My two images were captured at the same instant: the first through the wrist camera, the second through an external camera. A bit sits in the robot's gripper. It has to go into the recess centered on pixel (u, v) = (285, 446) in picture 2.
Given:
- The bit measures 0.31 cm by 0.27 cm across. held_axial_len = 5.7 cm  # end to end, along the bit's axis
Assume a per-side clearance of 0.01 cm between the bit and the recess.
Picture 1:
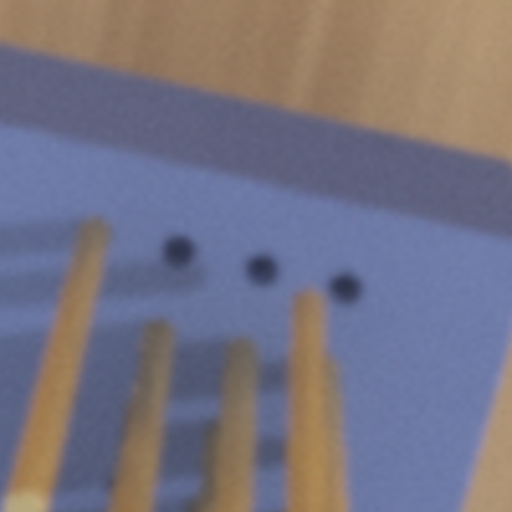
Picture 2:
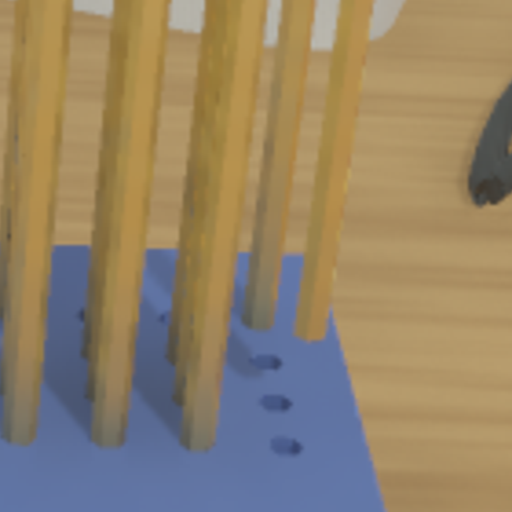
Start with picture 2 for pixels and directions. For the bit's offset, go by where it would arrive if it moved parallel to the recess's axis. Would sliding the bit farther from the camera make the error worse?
Yes

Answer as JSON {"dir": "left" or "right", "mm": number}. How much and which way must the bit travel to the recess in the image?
{"dir": "left", "mm": 0.8}
